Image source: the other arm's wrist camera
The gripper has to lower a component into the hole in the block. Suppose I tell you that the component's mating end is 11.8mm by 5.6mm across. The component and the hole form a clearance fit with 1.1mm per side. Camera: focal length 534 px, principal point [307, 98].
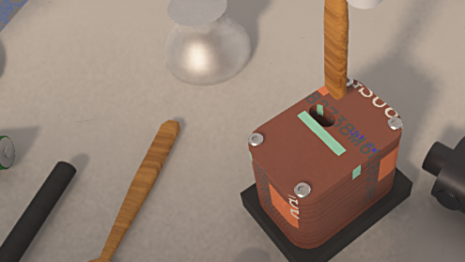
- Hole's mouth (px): [322, 115]
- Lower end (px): [335, 94]
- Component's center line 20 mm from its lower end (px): [335, 61]
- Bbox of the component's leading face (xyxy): [328, 89, 341, 99]
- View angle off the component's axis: 41 deg
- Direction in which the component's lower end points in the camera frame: [0.03, 0.65, 0.76]
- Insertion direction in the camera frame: [0.03, 0.64, 0.77]
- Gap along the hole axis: 8 mm
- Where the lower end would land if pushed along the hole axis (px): [335, 106]

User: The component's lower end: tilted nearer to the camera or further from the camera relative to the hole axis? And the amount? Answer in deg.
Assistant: 1 deg nearer

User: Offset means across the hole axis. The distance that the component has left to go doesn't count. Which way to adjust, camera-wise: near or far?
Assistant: Near.

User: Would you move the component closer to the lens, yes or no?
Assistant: Yes

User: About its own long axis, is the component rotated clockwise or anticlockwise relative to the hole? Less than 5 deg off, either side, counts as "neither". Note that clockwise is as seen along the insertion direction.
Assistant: neither

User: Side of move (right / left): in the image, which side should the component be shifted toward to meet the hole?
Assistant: Left

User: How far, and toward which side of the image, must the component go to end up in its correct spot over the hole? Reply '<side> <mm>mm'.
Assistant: left 6mm
